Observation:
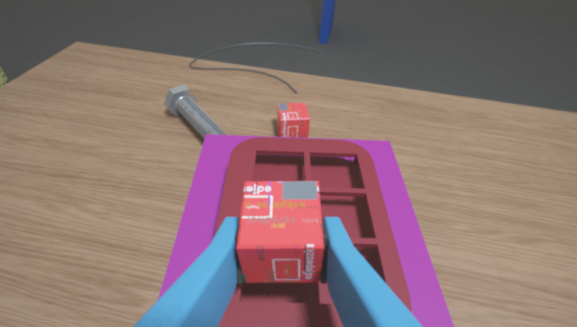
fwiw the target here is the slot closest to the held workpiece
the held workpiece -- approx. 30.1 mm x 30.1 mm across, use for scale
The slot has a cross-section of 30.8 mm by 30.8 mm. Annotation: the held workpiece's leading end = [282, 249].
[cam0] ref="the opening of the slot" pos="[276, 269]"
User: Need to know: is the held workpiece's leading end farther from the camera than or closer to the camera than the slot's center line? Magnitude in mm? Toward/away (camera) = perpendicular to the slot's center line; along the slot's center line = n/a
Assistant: 1.7 mm farther

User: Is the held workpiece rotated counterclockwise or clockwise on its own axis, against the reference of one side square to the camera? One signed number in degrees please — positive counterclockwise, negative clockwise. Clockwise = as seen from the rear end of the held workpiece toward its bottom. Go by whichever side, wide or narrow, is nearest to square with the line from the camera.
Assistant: -4

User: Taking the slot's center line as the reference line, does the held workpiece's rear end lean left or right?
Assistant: Left

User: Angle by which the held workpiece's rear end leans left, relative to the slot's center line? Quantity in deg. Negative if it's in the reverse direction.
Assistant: 3

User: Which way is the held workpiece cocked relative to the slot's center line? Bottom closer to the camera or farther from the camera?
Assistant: Farther

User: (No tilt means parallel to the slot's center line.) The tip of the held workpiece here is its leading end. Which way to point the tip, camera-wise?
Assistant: Toward the camera.

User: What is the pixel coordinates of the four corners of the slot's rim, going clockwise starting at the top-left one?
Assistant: [246, 240], [308, 242], [311, 303], [239, 301]

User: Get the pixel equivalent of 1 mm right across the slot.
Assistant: 2.2

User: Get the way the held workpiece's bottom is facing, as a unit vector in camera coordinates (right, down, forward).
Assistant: [0.02, 0.68, 0.73]

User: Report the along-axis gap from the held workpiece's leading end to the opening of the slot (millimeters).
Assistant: 13.9

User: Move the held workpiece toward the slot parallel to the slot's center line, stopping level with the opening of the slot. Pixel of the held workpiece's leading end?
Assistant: [281, 266]

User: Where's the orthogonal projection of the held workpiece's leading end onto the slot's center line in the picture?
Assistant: [277, 252]

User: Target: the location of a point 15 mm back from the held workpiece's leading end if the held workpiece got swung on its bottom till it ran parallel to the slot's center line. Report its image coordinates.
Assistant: [284, 228]
